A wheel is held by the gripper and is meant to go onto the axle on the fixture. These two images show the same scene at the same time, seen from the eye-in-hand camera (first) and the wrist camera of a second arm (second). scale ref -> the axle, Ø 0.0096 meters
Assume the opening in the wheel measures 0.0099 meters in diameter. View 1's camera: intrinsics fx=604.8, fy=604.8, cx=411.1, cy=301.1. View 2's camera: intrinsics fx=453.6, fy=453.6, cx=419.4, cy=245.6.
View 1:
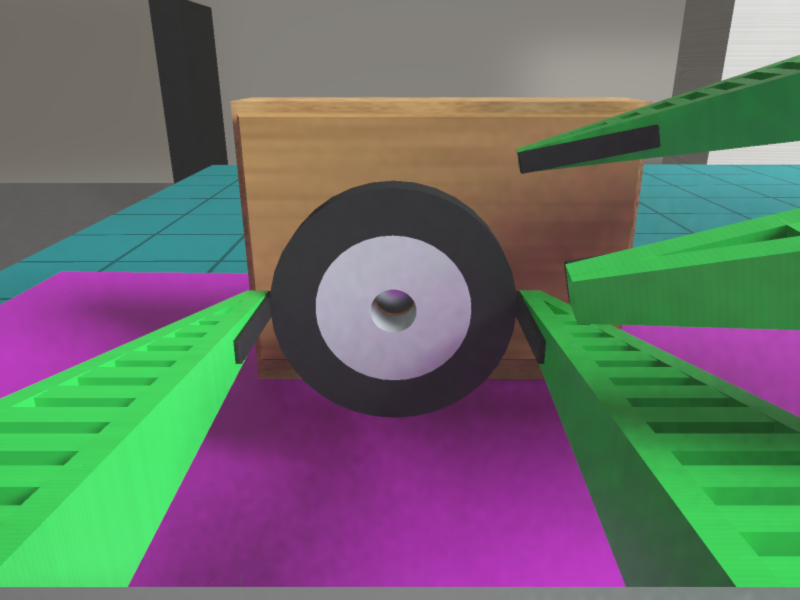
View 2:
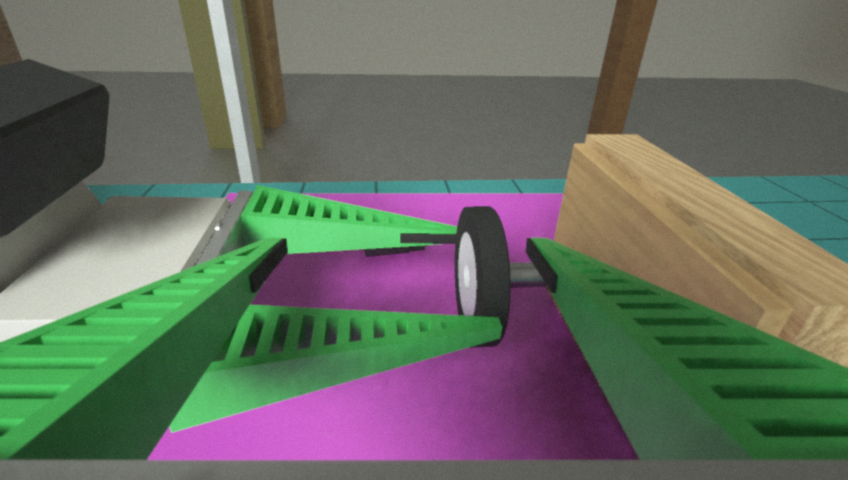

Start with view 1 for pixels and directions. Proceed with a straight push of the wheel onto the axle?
Yes. It's lined up and straight, so guide it straight on.
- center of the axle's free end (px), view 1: x=394, y=294
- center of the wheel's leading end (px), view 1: x=394, y=295
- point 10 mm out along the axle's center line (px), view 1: x=393, y=310
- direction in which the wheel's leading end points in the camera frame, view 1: [0.00, -0.36, 0.93]
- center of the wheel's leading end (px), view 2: x=490, y=275
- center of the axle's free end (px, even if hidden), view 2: x=494, y=275
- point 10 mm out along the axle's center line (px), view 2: x=468, y=276
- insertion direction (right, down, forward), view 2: [1.00, -0.02, 0.10]
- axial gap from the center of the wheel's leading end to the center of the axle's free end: 1 mm
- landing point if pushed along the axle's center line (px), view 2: x=494, y=275
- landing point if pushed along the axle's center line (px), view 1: x=394, y=293
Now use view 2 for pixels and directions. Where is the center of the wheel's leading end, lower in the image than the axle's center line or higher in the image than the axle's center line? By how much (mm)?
0 mm
